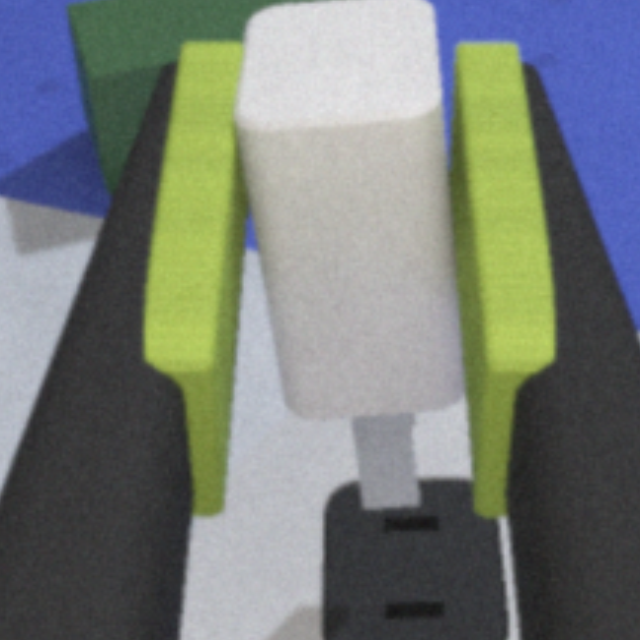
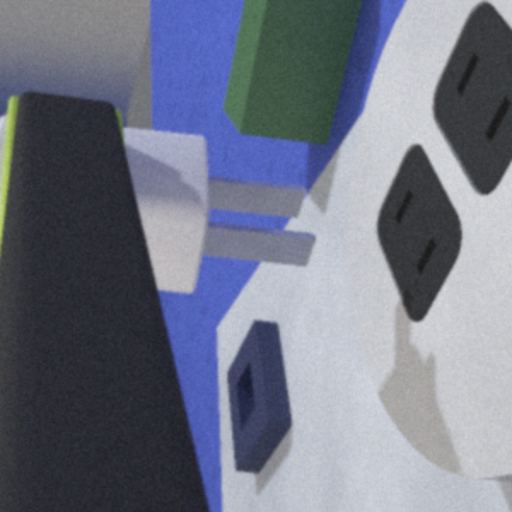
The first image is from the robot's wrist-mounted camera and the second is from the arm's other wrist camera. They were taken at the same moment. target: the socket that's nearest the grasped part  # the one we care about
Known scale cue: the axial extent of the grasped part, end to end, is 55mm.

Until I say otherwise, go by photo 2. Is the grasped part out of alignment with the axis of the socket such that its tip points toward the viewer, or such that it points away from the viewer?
toward

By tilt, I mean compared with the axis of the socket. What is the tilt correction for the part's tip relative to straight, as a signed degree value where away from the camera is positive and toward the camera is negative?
+6°

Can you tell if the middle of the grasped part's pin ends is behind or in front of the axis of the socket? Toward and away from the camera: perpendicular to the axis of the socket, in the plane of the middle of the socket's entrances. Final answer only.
behind

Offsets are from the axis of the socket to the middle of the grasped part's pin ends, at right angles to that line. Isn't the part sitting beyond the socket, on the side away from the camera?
Yes

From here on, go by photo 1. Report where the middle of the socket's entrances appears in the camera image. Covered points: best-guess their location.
(412, 565)

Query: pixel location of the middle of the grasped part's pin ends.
(390, 463)

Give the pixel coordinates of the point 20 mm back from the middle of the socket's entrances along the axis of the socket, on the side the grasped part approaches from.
(410, 456)

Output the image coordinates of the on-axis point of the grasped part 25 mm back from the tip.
(369, 296)

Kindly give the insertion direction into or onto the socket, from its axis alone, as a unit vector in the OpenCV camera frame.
[0.04, 0.82, 0.56]

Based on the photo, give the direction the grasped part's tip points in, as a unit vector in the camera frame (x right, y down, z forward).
[0.11, 0.86, 0.50]

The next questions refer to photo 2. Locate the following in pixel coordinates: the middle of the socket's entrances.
(414, 230)

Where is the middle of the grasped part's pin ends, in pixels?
(307, 225)

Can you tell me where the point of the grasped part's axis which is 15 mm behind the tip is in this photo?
(220, 215)

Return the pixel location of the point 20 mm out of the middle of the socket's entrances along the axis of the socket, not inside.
(300, 216)

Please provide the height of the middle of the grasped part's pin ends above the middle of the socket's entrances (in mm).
18.0

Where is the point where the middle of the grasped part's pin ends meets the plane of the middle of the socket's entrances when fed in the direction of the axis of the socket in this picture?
(408, 237)

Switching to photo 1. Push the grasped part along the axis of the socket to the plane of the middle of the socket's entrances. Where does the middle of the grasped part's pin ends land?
(394, 561)

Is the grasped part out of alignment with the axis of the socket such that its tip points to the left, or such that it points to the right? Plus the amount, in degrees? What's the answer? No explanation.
4° right

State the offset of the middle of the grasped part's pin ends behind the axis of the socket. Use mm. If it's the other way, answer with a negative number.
+0.7
